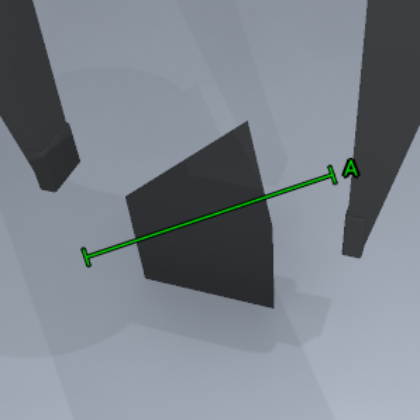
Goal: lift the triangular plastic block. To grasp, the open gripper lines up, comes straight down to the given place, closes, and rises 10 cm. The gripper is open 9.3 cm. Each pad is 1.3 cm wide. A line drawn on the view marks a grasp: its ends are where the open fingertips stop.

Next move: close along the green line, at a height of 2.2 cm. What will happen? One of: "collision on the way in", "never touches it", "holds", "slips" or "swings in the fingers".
holds
